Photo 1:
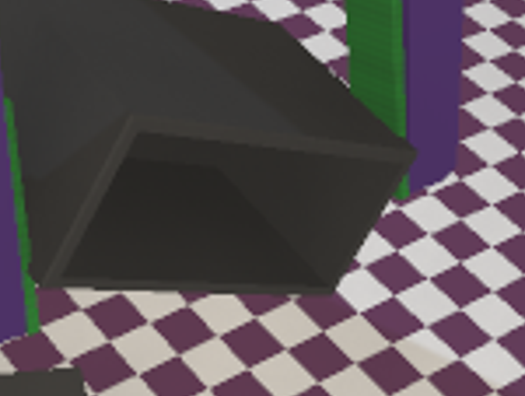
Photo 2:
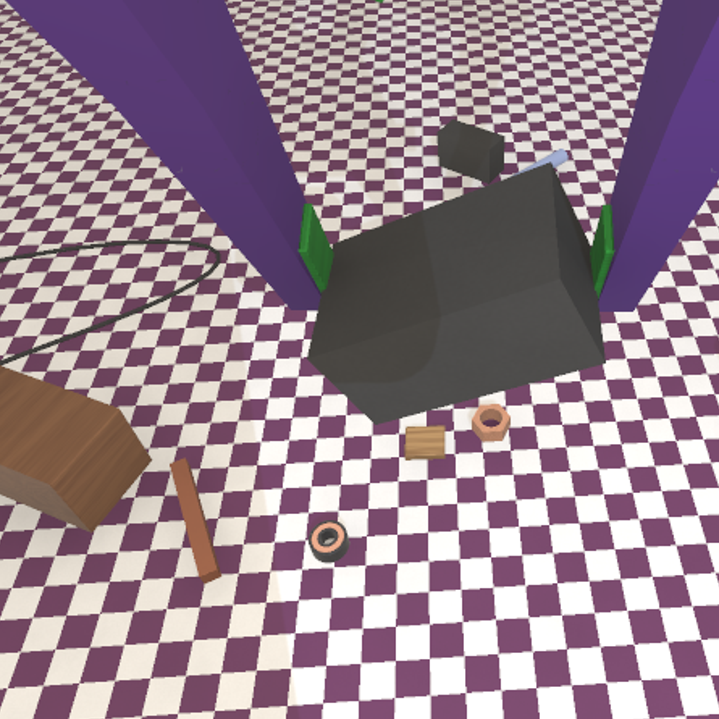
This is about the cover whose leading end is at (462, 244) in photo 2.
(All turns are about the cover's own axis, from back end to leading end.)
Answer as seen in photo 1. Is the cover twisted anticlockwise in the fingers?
no
